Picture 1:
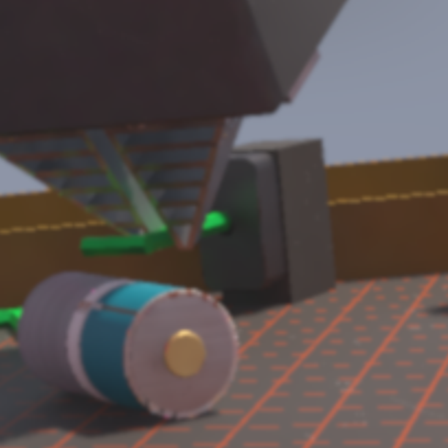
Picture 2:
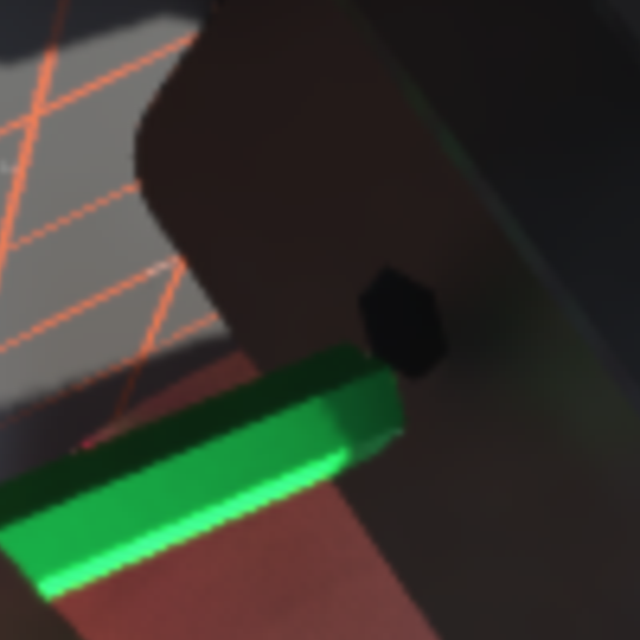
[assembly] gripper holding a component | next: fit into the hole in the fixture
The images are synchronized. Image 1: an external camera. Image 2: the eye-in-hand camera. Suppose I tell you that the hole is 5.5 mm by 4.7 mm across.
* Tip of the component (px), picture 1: (223,221)
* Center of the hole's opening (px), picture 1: (225,227)
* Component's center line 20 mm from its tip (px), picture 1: (185,231)
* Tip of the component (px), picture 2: (367,395)
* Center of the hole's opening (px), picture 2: (401,324)
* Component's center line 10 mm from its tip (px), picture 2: (190,470)
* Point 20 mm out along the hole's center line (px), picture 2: (39,472)
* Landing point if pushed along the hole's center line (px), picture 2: (416,374)
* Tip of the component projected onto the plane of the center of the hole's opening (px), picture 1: (228,219)

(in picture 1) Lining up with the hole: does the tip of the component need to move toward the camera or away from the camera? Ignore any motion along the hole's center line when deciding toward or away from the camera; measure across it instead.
Away

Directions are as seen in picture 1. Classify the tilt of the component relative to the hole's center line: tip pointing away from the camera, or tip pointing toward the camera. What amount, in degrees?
0 degrees

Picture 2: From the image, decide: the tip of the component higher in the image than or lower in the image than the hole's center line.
Lower
